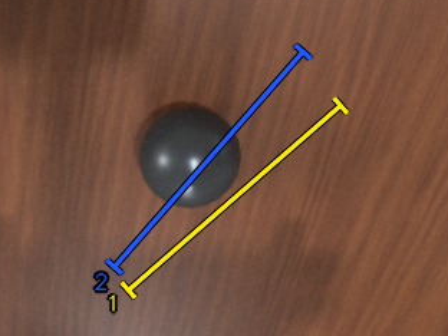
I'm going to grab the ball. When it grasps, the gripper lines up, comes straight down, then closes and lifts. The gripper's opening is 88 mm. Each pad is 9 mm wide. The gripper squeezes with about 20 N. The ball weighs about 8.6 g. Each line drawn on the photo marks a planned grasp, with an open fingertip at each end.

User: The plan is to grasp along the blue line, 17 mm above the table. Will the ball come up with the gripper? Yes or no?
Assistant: Yes
